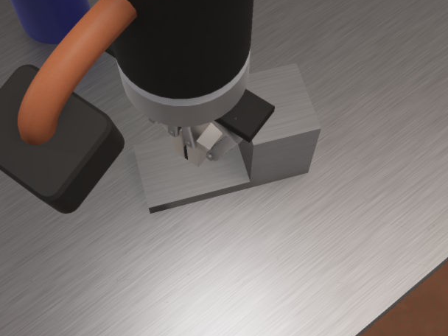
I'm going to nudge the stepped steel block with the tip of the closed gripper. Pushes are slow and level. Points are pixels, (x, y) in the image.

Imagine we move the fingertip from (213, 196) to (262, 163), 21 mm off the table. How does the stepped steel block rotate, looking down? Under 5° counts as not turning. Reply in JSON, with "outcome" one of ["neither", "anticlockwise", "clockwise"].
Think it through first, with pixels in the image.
In the image, it goes mostly right.
The center of mass is at (253, 136). Projected to the push's height, it's at (253, 141).
The push's line passes below the center of mass.
Pushing right, below the center of mass, turns it counterclockwise.
Answer: {"outcome": "anticlockwise"}
